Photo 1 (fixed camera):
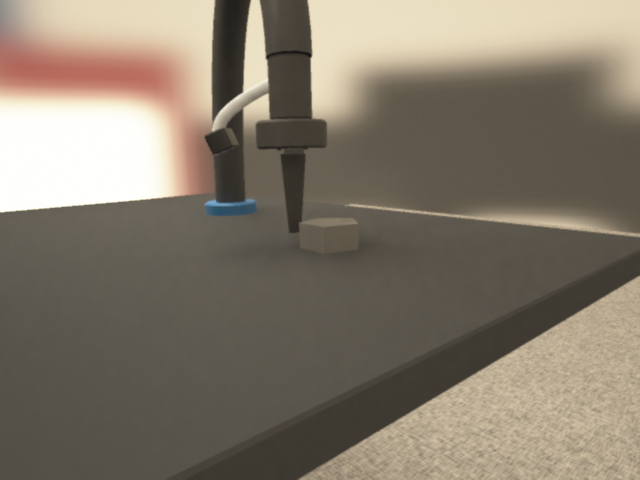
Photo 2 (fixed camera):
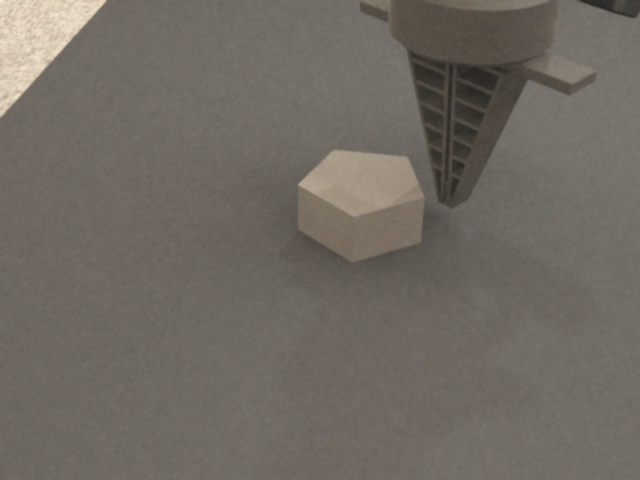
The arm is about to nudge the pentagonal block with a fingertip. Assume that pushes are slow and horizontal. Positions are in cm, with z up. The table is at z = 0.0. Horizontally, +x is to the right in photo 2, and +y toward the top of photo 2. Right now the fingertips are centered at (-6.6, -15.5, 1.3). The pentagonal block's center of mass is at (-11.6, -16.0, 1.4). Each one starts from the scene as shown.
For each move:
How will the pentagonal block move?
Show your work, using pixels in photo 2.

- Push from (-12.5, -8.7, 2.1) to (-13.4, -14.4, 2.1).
Center of mass: (362, 202)
Path: (343, 125) to (327, 176)
Looking along the push, its line passes 2.1 cm right of the center of mass.
Pushing on the right turns it counterclockwise.
Answer: It slides, and turns counterclockwise by about 25° (seen from above).

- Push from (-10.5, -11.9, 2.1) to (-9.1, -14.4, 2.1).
Center of mass: (362, 202)
Path: (378, 153) to (406, 176)
Looking along the push, its line passes 2.9 cm left of the center of mass.
Pushing on the left turns it clockwise.
Answer: It slides, and turns clockwise by about 25° (seen from above).

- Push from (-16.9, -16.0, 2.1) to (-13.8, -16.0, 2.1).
Center of mass: (362, 202)
Path: (262, 190) to (321, 190)
Looking along the push, its line passes 0.1 cm left of the center of mass.
That leaves almost no lever to turn it.
Answer: It slides along with almost no turn.

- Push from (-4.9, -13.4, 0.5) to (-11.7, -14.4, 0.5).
Center of mass: (362, 202)
Path: (479, 191) to (357, 199)
Looking along the push, its line passes 1.7 cm right of the center of mass.
Pushing on the right turns it counterclockwise.
Answer: It slides, and turns counterclockwise by about 40° (seen from above).
